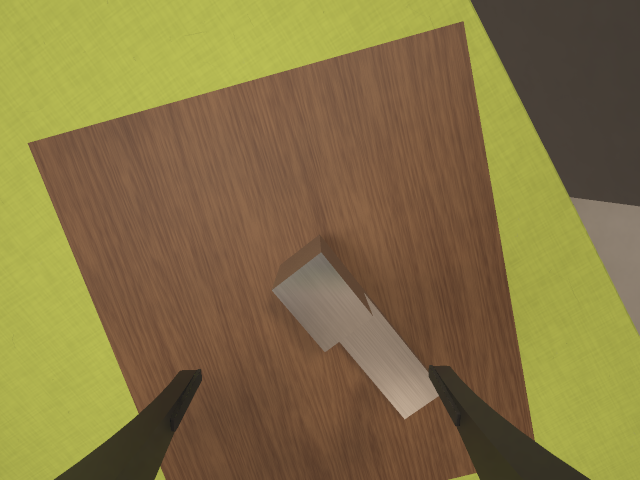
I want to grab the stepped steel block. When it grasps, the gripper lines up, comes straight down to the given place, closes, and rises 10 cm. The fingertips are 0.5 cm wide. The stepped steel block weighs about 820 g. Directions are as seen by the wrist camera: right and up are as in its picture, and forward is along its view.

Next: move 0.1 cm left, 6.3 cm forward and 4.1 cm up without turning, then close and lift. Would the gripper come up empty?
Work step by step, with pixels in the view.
Open fingertips: (235, 263) and (395, 261)
Their height above the table: 2.8 cm
Way in: clear.
The fingers overlap it by 2.2 cm from their tips.
They meet a corner or a slope.
That's too steep for friction to hold.
Answer: Yes

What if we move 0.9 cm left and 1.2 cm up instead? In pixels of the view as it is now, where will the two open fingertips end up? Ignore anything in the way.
(179, 344) and (405, 340)

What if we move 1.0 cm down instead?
(202, 398) and (428, 394)

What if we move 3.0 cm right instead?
(275, 374) and (501, 370)

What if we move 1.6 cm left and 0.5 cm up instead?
(161, 362) and (388, 358)
